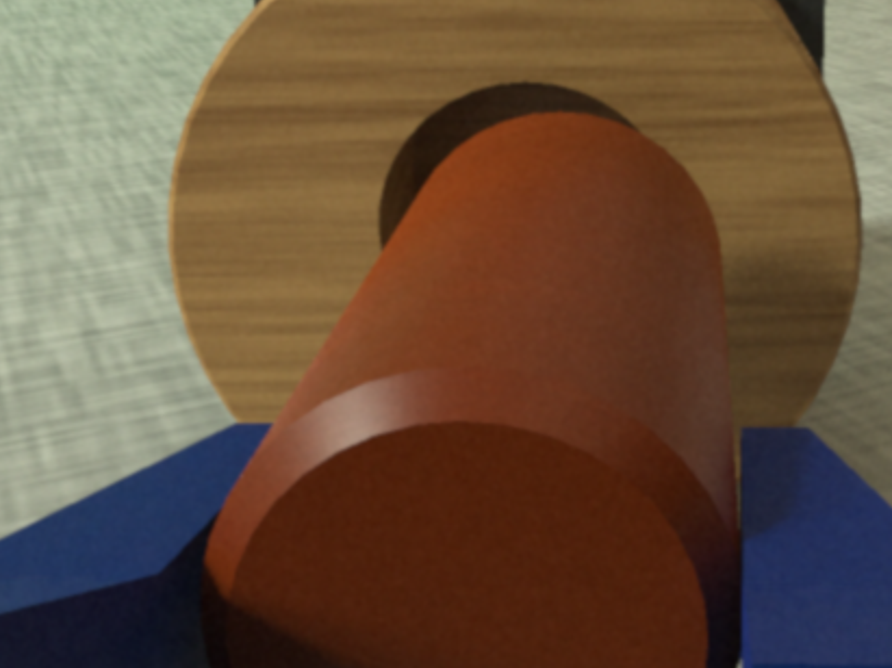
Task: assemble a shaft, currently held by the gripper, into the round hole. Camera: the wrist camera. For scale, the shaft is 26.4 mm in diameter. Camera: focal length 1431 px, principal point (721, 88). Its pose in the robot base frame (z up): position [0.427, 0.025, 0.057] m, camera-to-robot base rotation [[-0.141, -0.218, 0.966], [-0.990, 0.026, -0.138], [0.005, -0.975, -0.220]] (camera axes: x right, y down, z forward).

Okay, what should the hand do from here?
Swing the shaft's back end 2 deg right, pivoting on its leading end. Move the shaft 3.7 mm left and 1.9 mm away from the camera. Then slide it straight in.
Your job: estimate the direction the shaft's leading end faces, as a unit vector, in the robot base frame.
[0.99, -0.12, 0.00]
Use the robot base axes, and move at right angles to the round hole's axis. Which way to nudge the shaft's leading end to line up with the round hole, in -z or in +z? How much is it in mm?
-z, 1.1 mm
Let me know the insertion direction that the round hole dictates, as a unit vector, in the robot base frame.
[1.00, -0.08, 0.00]
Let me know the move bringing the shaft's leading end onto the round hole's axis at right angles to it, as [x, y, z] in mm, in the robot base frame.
[0.3, 3.9, -1.1]
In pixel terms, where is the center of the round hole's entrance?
(528, 226)
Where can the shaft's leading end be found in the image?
(564, 259)
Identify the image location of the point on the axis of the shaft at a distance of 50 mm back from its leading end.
(479, 595)
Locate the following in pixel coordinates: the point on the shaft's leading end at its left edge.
(431, 234)
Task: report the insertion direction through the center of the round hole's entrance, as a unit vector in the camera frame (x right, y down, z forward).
[-0.06, -0.22, 0.97]
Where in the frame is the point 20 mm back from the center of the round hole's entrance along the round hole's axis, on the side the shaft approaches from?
(510, 305)
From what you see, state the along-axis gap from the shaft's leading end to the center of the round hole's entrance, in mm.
12.4 mm
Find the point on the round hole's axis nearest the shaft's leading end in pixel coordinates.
(517, 272)
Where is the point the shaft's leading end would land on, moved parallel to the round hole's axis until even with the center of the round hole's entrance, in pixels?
(571, 214)
